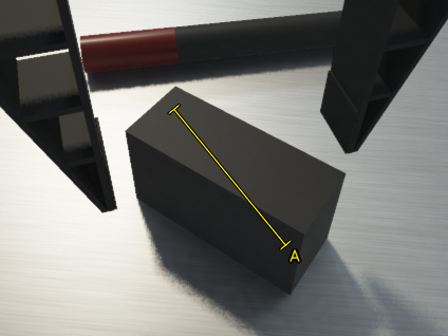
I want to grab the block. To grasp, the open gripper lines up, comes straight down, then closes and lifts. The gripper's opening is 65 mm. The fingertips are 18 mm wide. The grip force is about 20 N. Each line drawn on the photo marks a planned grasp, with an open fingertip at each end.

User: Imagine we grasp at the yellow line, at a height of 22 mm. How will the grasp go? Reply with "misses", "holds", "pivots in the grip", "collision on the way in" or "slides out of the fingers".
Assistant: collision on the way in
